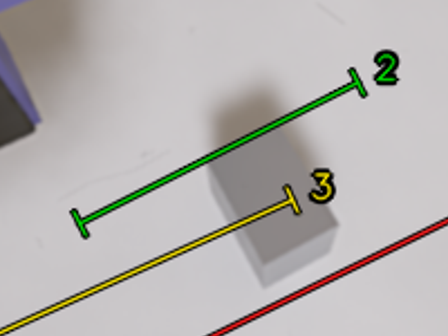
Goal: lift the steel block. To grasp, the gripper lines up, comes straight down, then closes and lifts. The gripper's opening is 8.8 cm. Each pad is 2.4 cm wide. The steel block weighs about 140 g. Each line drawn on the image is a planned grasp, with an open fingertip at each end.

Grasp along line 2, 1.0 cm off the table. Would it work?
Yes
